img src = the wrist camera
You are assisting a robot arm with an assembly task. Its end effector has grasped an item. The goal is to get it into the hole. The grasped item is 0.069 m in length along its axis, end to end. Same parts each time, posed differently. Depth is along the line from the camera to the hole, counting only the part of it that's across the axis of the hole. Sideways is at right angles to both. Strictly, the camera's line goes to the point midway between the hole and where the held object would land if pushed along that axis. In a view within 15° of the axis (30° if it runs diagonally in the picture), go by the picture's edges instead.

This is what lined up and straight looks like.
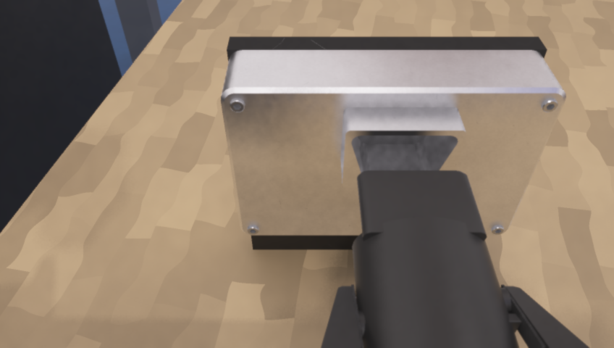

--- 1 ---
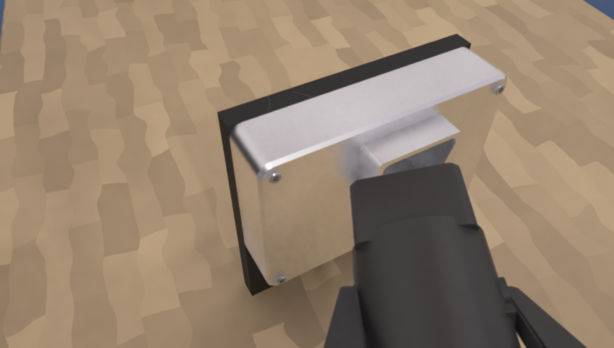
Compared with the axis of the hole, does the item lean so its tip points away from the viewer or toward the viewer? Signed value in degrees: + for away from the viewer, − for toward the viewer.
20
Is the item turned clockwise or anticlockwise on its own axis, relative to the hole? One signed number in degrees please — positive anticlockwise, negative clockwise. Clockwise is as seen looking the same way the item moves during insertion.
15
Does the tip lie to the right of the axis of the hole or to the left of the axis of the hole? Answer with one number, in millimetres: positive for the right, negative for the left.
-7
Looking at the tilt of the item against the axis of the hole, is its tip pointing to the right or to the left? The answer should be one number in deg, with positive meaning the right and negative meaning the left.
22
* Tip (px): [406, 192]
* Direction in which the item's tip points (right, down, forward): [0.00, -0.70, 0.71]

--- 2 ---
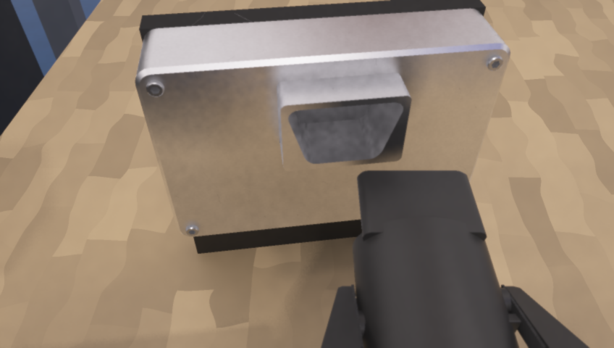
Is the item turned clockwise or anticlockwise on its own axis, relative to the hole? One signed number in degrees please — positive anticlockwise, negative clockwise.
0
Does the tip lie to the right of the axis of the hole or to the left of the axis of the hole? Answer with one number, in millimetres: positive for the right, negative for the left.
12
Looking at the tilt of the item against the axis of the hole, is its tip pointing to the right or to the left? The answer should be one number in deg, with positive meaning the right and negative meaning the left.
7
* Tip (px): [407, 192]
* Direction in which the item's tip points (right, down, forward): [0.00, -0.70, 0.71]

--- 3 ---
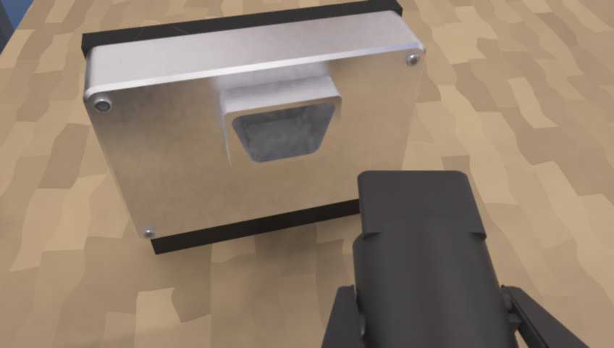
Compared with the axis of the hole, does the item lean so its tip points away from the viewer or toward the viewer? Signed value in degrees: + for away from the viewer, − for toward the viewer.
7
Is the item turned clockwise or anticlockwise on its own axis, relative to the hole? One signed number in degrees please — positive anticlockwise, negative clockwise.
1
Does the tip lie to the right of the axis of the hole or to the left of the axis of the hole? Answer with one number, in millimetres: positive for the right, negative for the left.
27
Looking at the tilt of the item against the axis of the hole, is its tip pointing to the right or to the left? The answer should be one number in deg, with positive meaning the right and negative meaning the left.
14
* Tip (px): [407, 192]
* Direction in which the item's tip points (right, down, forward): [0.00, -0.70, 0.71]

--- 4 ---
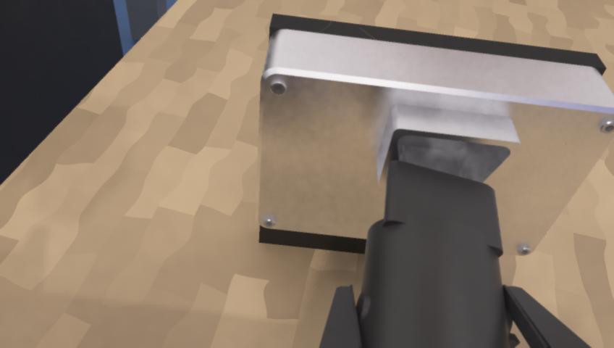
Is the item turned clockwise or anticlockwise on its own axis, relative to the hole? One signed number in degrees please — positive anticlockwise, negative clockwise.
-6
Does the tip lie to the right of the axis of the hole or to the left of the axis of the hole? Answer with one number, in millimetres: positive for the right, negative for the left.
-6
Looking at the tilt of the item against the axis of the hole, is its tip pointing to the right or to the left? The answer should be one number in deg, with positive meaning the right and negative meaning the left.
6
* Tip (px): [431, 193]
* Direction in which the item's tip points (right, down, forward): [0.16, -0.70, 0.69]

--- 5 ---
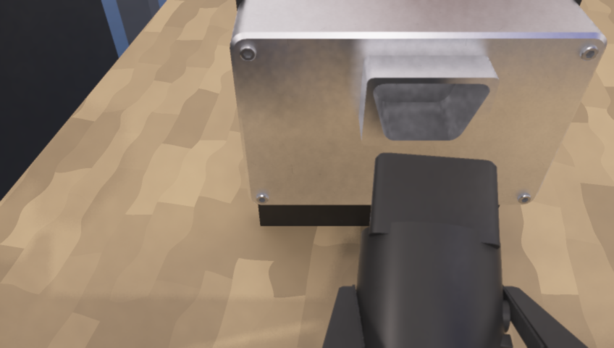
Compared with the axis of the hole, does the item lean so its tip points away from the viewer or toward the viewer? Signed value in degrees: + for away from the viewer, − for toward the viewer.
-16
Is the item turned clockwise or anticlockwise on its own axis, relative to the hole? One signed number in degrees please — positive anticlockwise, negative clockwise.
3
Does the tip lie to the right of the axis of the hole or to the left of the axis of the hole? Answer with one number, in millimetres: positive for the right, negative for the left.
-3
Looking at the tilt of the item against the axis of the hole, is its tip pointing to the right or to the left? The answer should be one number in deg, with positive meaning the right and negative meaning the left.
14
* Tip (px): [431, 172]
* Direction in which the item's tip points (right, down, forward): [0.13, -0.89, 0.44]

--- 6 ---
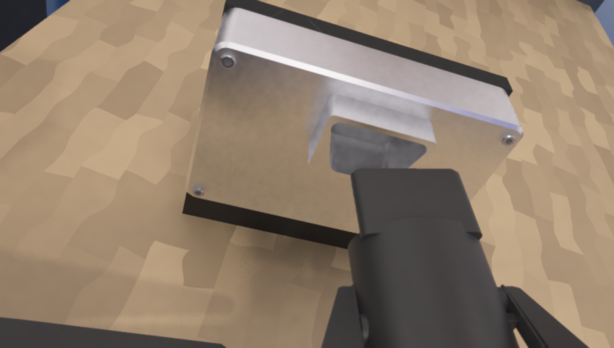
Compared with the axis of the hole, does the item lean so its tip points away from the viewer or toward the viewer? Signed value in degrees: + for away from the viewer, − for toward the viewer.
-3
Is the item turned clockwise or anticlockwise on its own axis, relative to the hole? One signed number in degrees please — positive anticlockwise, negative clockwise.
14
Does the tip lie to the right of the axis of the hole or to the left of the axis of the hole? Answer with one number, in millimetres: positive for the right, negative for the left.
7
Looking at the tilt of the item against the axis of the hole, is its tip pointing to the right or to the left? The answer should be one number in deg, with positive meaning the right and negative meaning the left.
-5
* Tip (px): [398, 190]
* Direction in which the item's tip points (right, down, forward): [-0.07, -0.73, 0.68]
